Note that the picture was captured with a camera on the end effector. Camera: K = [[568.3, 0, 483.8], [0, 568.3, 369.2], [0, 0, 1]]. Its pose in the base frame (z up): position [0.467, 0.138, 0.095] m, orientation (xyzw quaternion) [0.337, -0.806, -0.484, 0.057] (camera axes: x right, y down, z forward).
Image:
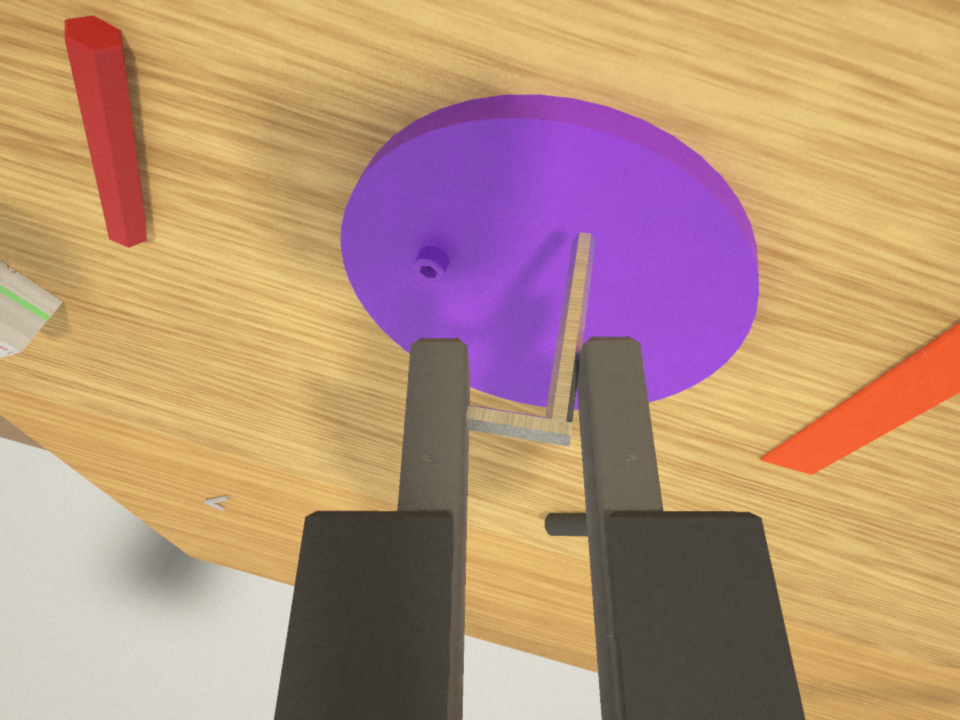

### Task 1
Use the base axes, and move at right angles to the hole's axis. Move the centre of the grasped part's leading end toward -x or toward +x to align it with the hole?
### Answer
+x
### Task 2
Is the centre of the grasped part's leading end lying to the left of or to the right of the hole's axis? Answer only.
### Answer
Right
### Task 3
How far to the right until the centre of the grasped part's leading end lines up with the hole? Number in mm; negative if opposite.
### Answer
-28
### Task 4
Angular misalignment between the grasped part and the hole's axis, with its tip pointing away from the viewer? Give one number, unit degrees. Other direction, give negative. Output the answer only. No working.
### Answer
-2.2
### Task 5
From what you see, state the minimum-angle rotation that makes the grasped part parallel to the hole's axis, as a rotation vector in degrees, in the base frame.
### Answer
[1, 4, 0]
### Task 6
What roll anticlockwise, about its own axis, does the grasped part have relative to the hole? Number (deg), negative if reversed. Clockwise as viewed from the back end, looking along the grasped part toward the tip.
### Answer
-11.6
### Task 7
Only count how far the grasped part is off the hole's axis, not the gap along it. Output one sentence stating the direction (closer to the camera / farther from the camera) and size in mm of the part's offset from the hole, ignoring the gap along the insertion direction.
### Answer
The part is 30 mm closer to the camera.
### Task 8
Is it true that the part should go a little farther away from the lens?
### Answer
Yes
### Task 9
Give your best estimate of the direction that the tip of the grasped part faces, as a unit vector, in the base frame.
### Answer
[0.06, -0.01, -1.00]
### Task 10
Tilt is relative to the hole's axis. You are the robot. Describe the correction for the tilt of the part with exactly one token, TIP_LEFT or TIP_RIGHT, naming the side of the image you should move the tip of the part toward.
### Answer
TIP_RIGHT
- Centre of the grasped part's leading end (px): x=584, y=239
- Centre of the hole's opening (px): x=428, y=272
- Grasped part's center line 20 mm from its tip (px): x=571, y=331
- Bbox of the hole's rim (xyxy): [419, 265, 436, 277]
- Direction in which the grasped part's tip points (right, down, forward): [0.19, -0.85, 0.49]
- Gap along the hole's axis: 7 mm
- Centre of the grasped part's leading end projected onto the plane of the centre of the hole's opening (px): x=589, y=211
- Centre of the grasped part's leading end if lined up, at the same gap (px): x=419, y=295
